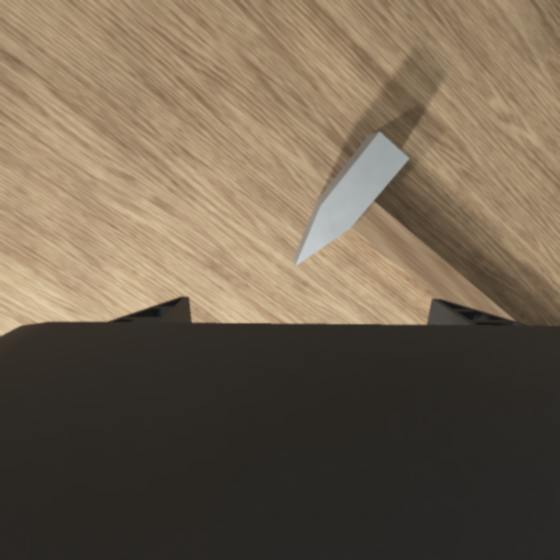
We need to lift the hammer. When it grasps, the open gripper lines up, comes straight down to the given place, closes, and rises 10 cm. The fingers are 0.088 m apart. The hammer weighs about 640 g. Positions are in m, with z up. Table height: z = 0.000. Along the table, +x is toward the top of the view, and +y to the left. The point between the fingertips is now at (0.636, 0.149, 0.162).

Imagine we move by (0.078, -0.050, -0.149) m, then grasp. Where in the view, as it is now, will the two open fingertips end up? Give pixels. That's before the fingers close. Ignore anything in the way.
(304, 123) and (426, 123)

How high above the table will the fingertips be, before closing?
0.013 m

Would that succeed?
No

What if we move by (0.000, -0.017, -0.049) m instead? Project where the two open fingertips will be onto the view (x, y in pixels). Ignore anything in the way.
(249, 269) and (420, 270)

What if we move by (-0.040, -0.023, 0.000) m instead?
(256, 397) and (468, 399)
